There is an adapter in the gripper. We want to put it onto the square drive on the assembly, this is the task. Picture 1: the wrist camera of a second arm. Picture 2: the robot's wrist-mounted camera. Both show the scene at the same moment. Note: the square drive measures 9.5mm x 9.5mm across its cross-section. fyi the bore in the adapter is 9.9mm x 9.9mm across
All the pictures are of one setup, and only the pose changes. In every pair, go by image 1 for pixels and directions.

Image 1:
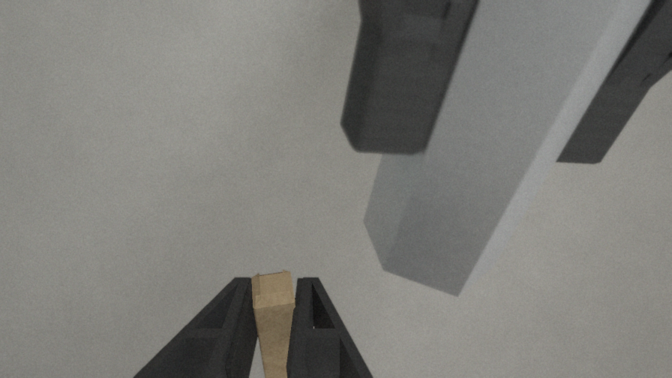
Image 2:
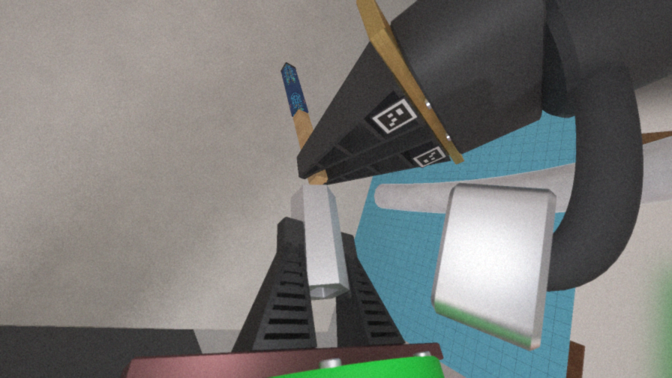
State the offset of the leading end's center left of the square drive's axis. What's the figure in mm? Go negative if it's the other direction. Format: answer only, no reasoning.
-28.9

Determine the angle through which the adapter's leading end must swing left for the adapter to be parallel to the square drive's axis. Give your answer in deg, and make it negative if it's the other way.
-8.4

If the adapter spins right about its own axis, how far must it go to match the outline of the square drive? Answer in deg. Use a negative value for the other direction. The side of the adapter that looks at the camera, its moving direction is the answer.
0.0

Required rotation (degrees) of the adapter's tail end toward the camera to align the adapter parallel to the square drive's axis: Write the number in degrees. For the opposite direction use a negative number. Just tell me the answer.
3.1
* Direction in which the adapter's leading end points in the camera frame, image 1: [-0.18, 0.81, 0.56]
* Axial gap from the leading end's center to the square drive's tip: 28.0 mm

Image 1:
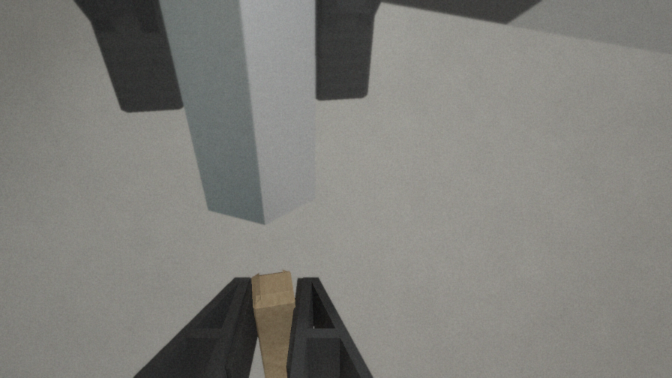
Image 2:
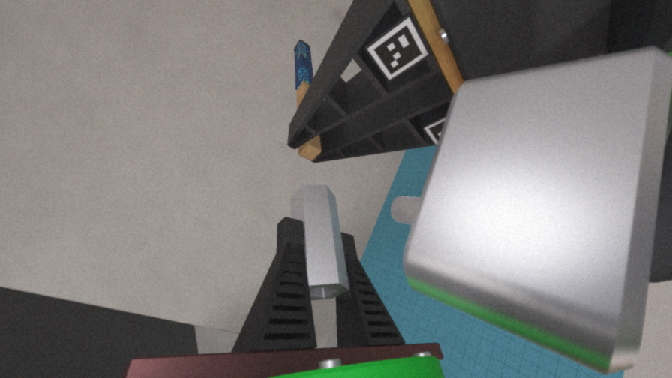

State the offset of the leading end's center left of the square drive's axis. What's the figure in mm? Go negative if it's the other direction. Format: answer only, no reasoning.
0.0

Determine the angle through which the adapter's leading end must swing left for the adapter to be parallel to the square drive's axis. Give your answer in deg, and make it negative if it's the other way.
0.0

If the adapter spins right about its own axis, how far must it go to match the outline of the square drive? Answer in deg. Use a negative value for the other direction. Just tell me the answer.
0.0

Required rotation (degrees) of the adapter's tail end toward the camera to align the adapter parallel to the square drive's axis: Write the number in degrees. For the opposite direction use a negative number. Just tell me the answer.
-0.6
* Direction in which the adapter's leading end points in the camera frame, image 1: [-0.03, 0.79, 0.62]
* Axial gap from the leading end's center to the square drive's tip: 28.2 mm

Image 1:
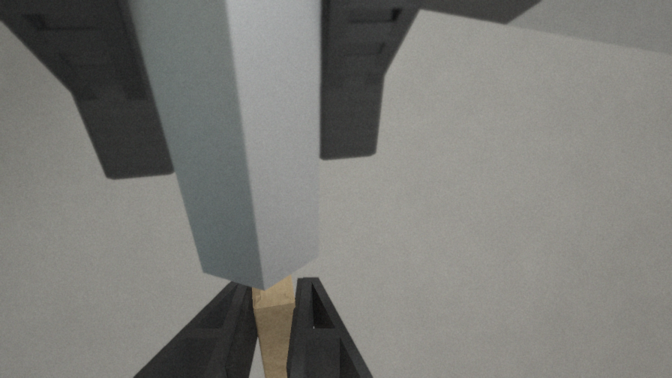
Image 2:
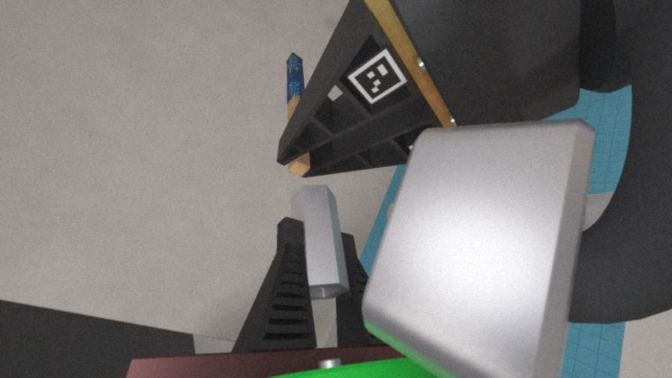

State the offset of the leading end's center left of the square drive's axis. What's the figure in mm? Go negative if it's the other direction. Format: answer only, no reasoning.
1.3

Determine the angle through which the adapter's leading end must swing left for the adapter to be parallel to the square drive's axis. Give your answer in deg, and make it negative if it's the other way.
0.0

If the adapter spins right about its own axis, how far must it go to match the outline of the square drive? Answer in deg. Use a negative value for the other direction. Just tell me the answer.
0.0

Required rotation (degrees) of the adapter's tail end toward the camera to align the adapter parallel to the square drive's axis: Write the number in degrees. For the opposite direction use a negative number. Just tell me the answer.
0.0
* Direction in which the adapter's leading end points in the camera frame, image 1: [-0.03, 0.79, 0.61]
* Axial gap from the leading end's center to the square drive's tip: 23.6 mm

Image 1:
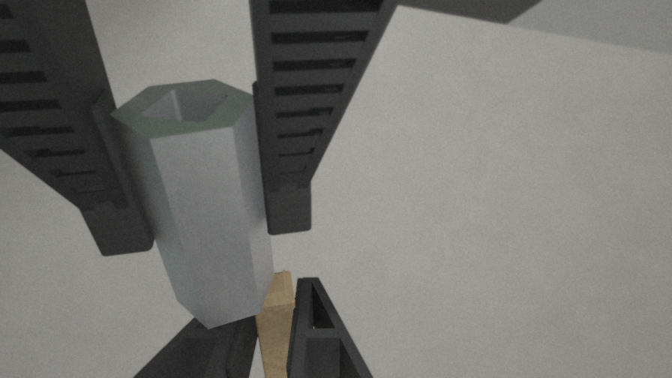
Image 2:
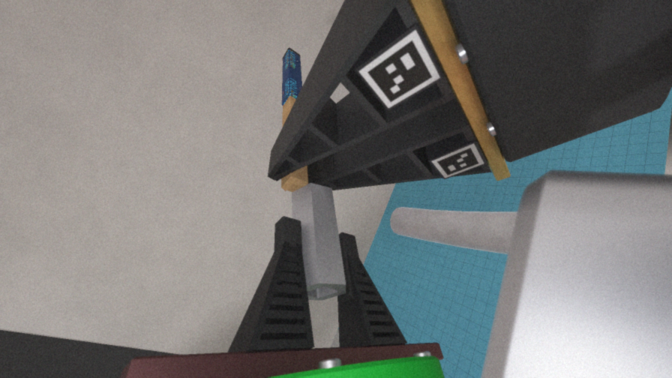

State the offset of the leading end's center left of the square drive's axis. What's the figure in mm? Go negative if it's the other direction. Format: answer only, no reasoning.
9.8

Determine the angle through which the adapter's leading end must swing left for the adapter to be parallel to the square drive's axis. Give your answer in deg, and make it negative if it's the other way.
0.0

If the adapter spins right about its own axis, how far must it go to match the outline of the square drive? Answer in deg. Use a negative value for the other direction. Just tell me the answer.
20.5

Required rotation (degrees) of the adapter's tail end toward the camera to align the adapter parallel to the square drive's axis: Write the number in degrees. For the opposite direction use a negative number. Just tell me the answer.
0.0
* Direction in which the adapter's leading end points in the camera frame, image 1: [-0.03, 0.79, 0.61]
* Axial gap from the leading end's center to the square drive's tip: 1.1 mm
